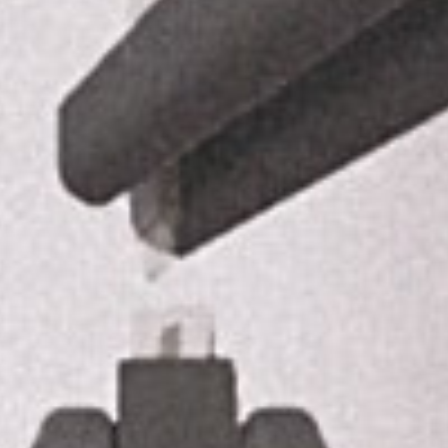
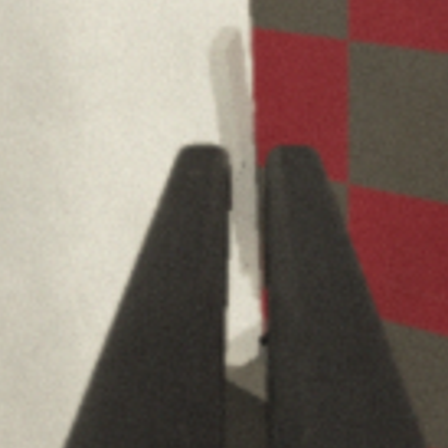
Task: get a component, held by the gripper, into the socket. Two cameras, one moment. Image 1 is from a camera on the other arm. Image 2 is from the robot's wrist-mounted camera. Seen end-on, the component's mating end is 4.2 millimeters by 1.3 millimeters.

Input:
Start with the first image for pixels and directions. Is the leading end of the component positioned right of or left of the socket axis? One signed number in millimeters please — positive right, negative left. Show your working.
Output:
Tip at (157, 273), socket at (169, 338)
Gap along the axis ≈ 6.9 mm
Pushed straight in, it lands at (160, 333)
Its miss has a component of 9.0 px left
Scale that way ≈ 10.95 px/mm
Offset = 9.0 / 10.95 = 0.8 mm
Answer: -0.8
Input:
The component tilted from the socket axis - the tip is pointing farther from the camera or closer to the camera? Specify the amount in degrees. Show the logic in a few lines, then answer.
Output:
Tip at (157, 273)
30 mm back along its center line: (149, 12)
If it were straight, that would be at (144, 44)
The difference has a component of 34.4 px closer to the camera
At about 7.59 px/mm, that's 34.4 / 7.59 = 4.5 mm
Its back end leans asin(4.5 / 30) = 9° that way, so its tip points farther from the camera
Answer: 9° farther
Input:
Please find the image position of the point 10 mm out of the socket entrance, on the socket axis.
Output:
(164, 253)
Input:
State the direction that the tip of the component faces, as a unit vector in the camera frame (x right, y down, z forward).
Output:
[0.03, 0.93, -0.36]
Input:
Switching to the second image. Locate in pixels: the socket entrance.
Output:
(271, 335)
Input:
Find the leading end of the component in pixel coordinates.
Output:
(260, 289)
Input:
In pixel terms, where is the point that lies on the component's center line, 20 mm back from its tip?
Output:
(240, 152)
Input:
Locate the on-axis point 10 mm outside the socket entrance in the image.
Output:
(270, 267)
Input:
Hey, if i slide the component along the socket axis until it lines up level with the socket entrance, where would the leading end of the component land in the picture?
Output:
(261, 335)
